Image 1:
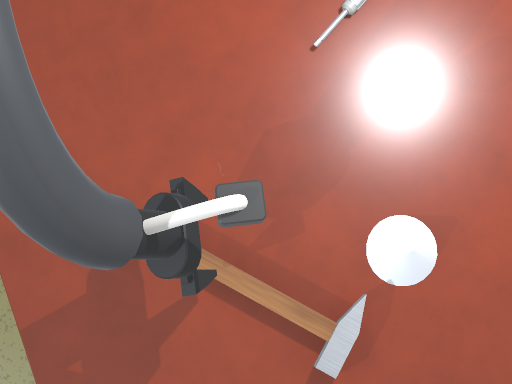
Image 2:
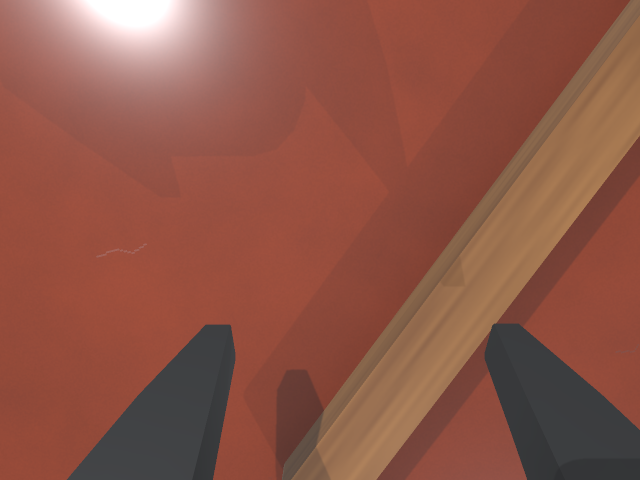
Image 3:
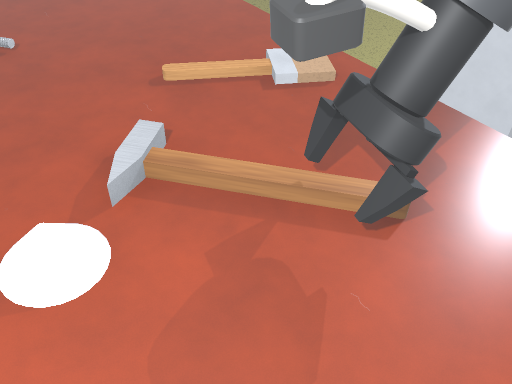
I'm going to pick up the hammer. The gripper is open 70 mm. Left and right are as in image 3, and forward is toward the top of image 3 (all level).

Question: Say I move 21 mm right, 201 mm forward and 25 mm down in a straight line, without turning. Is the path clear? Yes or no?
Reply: No
